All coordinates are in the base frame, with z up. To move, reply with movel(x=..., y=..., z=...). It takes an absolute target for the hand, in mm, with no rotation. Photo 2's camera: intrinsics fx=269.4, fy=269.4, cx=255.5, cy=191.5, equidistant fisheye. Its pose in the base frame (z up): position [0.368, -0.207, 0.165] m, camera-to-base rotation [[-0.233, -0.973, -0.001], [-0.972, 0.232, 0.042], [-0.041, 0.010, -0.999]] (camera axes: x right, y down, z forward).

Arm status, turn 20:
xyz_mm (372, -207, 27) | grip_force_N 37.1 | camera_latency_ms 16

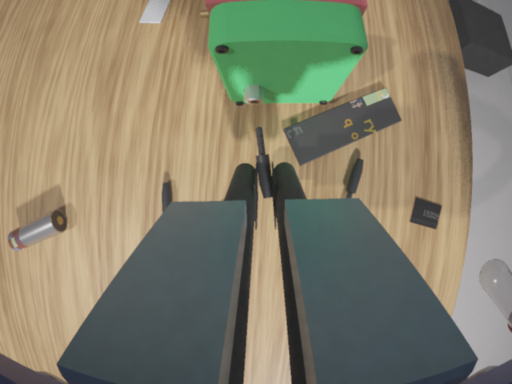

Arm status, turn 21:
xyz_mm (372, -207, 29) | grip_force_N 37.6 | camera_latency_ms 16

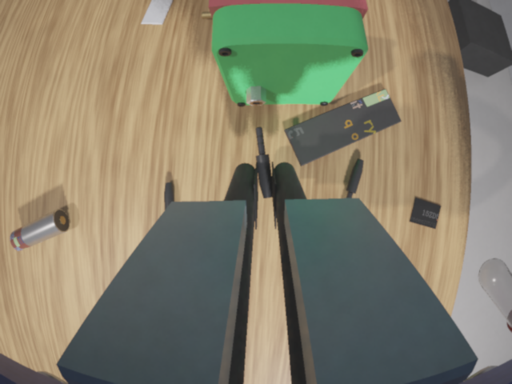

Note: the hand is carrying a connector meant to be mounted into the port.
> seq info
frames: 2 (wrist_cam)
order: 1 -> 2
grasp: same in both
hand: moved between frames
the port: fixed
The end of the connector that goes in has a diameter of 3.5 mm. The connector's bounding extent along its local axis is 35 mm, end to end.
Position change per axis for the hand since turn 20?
(0, 0, 2)
